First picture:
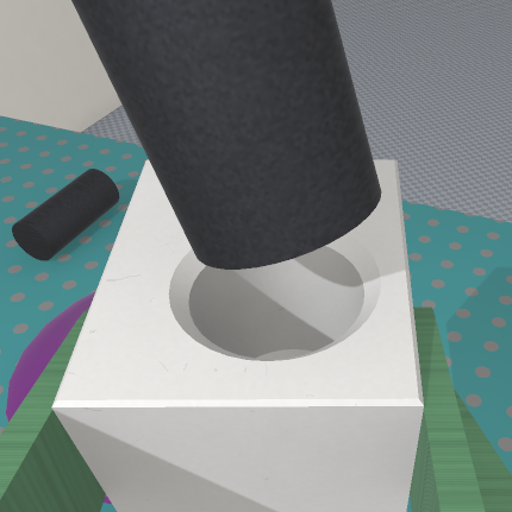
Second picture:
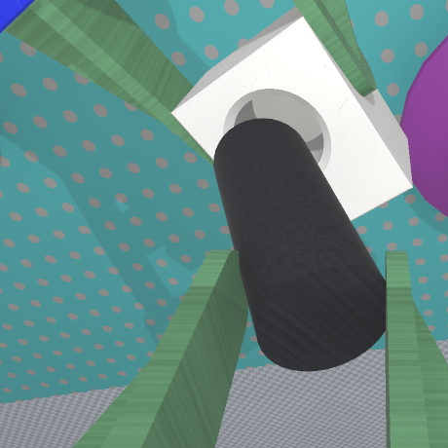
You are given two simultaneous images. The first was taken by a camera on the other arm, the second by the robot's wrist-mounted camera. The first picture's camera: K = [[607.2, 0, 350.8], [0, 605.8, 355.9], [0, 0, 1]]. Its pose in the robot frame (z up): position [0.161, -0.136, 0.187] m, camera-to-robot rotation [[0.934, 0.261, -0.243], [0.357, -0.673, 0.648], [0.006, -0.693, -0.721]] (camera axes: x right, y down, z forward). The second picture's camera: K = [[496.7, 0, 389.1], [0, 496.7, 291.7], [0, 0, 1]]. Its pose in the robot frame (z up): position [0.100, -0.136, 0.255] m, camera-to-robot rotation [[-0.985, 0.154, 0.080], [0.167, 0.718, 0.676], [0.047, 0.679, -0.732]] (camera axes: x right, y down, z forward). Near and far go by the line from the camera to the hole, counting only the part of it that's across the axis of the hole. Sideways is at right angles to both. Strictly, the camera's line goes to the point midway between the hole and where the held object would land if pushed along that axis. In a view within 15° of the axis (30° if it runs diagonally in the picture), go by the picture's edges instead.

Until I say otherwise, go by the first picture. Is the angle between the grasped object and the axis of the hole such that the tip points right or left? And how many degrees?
14° right

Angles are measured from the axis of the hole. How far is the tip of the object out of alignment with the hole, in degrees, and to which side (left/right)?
14 degrees, right

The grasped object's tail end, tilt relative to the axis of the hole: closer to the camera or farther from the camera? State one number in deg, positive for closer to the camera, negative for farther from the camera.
-15

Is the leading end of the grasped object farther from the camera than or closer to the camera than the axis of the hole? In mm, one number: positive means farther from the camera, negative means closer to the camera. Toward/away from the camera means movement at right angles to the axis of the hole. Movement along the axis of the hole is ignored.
-0.5
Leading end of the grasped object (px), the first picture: (286, 216)
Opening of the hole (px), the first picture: (275, 281)
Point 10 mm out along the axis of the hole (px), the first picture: (268, 215)
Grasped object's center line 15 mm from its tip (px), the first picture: (235, 79)
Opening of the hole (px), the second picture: (277, 143)
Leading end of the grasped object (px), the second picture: (263, 164)
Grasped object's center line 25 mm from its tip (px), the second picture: (286, 222)
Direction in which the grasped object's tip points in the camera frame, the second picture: [-0.36, -0.63, 0.69]
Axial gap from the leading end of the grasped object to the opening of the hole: 10.0 mm
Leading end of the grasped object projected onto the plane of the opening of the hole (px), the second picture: (270, 146)
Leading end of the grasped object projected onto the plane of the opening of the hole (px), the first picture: (292, 282)
